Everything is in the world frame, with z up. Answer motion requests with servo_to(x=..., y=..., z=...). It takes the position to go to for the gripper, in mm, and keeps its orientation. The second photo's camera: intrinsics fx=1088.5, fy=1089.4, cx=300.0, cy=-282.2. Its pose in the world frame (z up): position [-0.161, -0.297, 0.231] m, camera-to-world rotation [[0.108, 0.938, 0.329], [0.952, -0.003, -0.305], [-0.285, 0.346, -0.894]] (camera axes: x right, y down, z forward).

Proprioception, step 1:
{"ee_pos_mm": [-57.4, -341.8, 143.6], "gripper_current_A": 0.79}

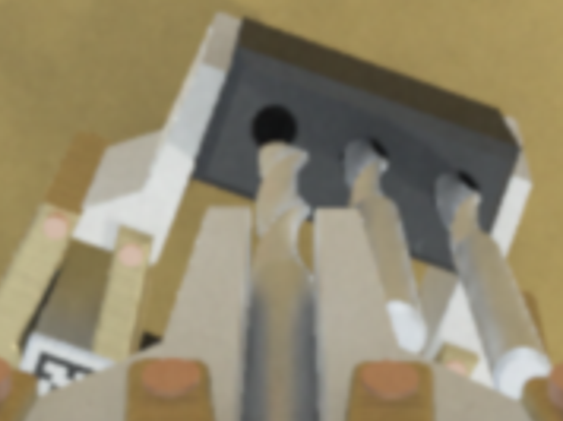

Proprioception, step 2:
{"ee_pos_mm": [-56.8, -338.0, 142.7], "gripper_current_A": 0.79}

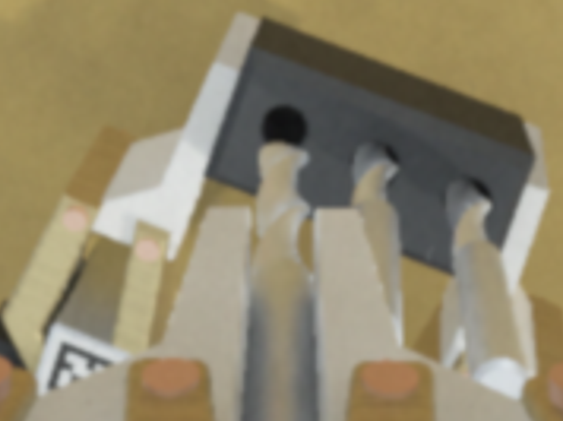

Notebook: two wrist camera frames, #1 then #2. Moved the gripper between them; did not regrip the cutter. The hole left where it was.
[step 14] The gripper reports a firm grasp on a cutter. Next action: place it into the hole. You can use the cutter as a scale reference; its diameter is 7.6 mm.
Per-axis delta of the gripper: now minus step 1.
[0.6, 3.8, -0.9]
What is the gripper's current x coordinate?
-56.8 mm
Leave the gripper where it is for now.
servo_to(x=-56.8, y=-338.0, z=142.7)
